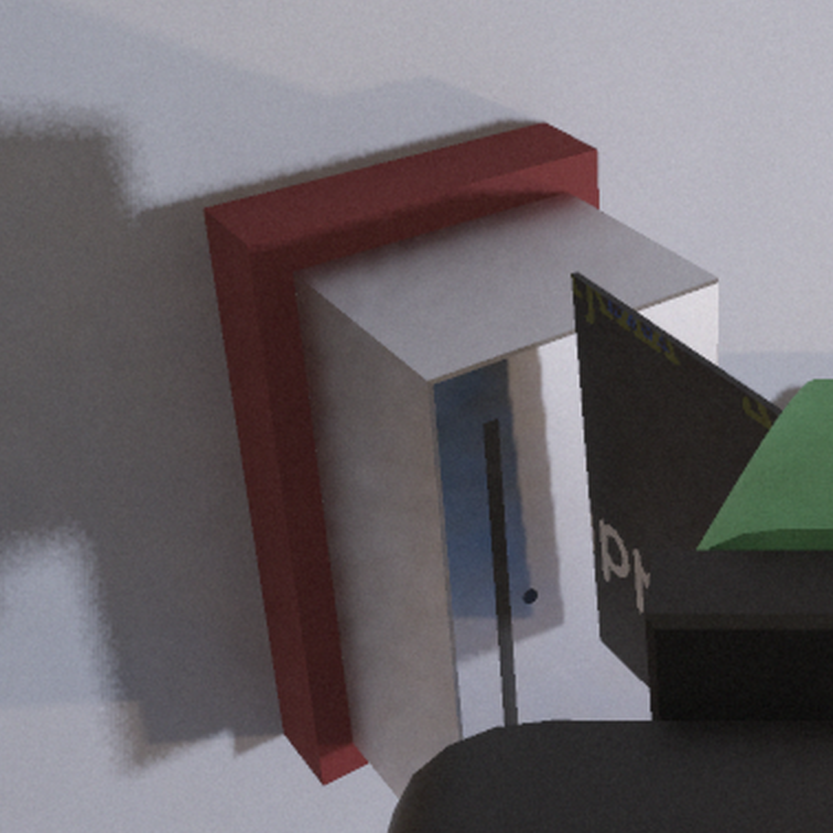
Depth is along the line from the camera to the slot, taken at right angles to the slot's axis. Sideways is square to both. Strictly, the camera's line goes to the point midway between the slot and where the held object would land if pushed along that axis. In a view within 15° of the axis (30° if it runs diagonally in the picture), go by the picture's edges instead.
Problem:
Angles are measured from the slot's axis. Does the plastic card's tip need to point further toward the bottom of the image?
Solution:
Yes
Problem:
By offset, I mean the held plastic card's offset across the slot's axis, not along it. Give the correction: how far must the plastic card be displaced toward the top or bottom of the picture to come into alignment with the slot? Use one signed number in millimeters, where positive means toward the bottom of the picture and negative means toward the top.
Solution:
+20 mm
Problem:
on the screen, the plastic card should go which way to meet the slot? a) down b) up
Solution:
a
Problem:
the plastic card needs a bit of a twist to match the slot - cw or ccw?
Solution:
cw
